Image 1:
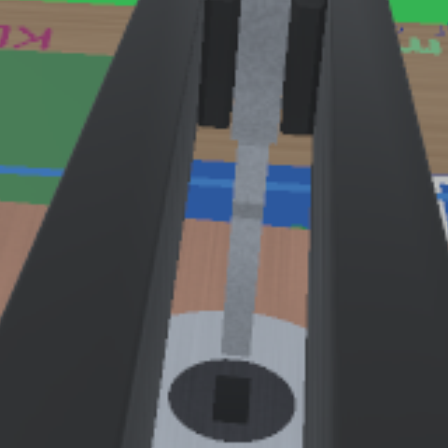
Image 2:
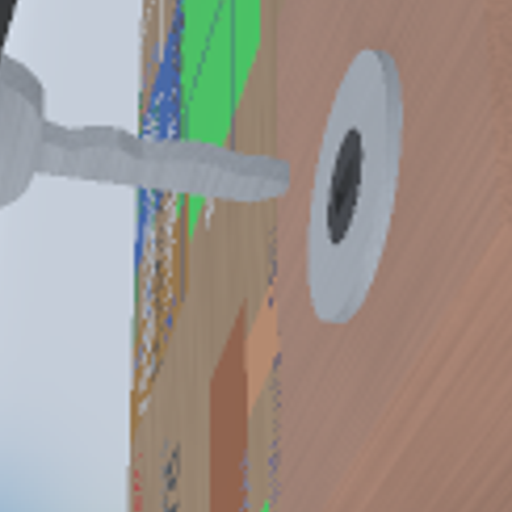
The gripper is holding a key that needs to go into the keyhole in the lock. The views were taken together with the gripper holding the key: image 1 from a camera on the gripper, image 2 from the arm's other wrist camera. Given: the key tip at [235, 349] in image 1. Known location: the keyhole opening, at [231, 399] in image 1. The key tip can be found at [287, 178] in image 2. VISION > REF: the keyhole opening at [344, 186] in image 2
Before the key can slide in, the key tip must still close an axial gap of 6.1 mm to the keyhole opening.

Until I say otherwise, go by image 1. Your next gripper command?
It's lined up and straight, so guide it straight in.
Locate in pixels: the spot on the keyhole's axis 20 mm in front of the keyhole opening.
[247, 224]
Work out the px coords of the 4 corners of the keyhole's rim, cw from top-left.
[216, 375], [251, 378], [248, 425], [211, 421]
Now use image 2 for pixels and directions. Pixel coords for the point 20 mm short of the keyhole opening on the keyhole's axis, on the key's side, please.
[154, 160]
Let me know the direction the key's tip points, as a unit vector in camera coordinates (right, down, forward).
[0.99, 0.12, 0.10]
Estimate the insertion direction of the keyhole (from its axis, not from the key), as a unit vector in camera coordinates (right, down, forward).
[0.99, 0.12, 0.10]
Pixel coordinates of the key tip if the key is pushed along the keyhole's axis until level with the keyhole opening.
[345, 186]
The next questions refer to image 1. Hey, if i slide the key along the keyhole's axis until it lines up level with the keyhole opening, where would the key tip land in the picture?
[231, 400]
